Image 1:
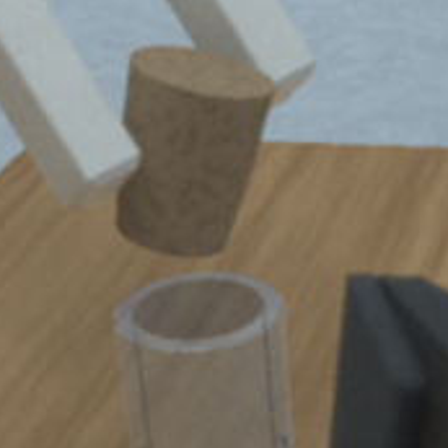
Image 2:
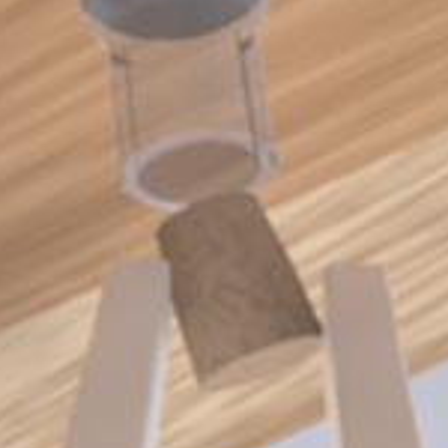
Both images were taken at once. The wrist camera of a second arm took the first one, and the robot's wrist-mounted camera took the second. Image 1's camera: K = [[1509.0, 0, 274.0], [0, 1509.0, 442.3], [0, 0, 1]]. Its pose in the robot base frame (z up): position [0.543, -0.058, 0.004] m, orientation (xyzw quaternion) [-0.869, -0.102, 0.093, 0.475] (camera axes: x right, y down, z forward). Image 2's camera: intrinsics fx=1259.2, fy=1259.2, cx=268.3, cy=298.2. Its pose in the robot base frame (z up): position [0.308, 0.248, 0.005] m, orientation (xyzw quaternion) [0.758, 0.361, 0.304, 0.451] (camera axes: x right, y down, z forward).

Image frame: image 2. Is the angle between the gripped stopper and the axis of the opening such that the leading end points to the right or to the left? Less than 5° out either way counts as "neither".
left

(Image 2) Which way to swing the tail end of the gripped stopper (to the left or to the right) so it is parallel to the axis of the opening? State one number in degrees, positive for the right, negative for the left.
-13

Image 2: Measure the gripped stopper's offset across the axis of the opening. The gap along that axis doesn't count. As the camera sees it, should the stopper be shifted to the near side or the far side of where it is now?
the far side

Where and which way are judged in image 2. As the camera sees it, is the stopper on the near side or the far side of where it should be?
the near side

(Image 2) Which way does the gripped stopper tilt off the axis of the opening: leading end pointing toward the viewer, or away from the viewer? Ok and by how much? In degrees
toward, 9°

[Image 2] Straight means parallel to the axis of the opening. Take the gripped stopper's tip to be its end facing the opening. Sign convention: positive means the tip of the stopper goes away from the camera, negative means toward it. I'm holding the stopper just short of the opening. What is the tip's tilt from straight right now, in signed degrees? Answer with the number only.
-9

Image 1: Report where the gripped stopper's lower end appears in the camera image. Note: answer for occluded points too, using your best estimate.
(171, 232)

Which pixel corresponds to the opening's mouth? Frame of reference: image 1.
(198, 308)

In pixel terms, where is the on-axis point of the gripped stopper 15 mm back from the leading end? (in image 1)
(188, 143)

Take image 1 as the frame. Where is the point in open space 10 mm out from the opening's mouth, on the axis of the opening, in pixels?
(192, 251)

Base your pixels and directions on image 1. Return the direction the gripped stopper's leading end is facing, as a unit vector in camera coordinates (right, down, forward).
[-0.21, 0.85, 0.49]

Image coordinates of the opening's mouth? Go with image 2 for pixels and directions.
(199, 174)

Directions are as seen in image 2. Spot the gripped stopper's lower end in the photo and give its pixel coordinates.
(206, 217)

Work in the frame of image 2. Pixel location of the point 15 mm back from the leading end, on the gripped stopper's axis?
(238, 299)

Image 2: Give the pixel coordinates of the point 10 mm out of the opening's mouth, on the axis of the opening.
(205, 224)

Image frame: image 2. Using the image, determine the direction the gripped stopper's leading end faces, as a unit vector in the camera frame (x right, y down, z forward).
[-0.36, -0.90, 0.24]

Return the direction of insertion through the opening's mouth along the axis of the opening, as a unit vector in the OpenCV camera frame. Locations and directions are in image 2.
[-0.14, -0.90, 0.41]

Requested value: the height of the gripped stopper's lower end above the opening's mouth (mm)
11.5 mm

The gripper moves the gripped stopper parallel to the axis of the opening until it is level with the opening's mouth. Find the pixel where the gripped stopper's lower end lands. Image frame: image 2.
(198, 158)

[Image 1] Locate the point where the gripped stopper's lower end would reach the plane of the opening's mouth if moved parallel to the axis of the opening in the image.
(178, 297)
